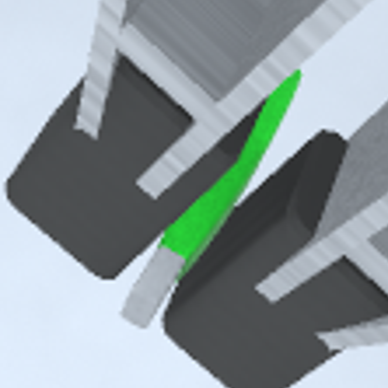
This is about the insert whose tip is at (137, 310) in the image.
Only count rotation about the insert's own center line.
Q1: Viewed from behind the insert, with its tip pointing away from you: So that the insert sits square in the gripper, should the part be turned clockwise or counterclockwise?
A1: counterclockwise
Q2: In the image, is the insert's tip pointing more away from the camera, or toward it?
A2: toward
